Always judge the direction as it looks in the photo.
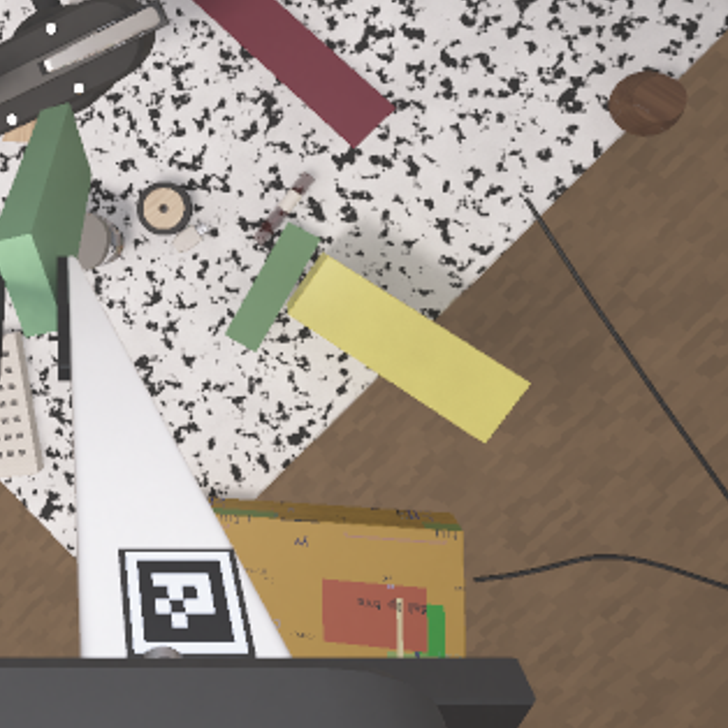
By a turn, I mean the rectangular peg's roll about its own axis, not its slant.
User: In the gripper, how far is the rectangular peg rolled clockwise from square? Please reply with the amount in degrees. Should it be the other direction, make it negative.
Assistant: -18
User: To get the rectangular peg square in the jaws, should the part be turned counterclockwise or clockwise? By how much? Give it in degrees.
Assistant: Clockwise, 18°
